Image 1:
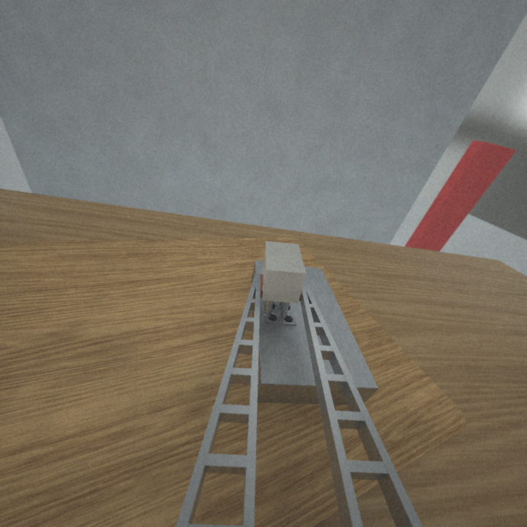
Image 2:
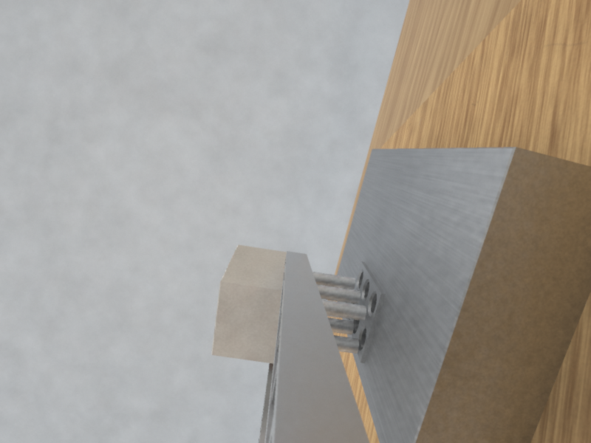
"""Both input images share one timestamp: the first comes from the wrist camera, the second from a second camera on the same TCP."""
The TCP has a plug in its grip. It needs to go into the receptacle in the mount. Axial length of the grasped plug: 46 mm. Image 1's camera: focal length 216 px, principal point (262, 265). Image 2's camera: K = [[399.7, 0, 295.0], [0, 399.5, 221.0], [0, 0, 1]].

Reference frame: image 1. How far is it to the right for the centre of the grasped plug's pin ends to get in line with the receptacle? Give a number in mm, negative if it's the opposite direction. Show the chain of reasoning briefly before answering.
Tip at (275, 303), receptacle at (278, 306)
Gap along the axis ≈ 0.9 mm
Pushed straight in, it lands at (274, 304)
Its miss has a component of 4.1 px to the left
Scale that way ≈ 1.25 px/mm
Offset = 4.1 / 1.25 = 3.3 mm
So: +3.3

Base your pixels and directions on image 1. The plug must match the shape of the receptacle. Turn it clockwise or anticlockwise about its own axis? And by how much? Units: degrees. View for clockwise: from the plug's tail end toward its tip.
anticlockwise, 4 degrees
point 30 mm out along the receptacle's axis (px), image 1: (288, 277)
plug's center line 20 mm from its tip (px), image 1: (278, 284)
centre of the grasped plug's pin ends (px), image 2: (355, 312)
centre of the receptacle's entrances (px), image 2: (360, 306)
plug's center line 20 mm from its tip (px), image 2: (299, 304)
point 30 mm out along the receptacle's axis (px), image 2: (277, 286)
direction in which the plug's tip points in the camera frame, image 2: [0.99, 0.15, 0.04]
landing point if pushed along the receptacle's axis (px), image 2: (357, 313)

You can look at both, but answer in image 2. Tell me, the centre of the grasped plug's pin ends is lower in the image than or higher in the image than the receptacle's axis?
lower

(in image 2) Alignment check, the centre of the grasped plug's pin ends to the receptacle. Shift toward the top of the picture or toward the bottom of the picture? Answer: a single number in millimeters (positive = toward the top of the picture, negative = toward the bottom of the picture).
+2.6
